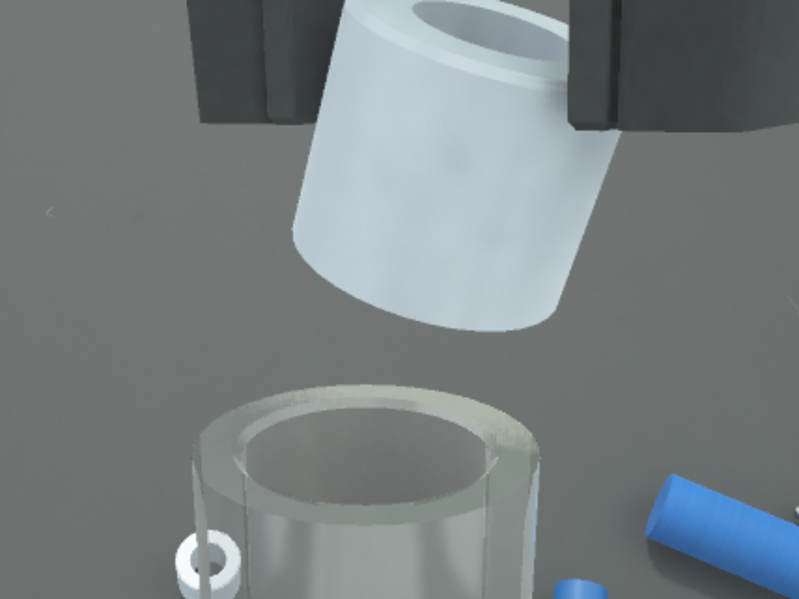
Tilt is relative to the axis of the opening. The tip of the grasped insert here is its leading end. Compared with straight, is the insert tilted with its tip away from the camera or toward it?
It's tilted with its tip away from the camera.
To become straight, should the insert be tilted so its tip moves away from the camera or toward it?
It should be tilted so its tip moves toward the camera.
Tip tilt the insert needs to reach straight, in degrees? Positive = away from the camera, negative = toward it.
-10°
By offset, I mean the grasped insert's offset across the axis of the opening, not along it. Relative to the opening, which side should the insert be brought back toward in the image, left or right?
Left
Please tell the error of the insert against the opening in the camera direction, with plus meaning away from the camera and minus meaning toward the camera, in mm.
-4 mm
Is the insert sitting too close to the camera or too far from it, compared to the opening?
Too close
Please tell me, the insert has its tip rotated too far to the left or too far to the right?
Too far to the left.
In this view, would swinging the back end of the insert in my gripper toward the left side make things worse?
No
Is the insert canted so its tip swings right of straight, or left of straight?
Left
